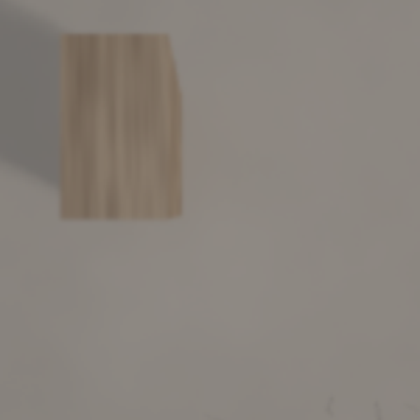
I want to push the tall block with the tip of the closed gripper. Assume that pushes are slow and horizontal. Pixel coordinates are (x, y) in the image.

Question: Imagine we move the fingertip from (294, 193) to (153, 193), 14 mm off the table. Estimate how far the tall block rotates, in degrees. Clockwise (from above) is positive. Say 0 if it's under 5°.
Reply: 39
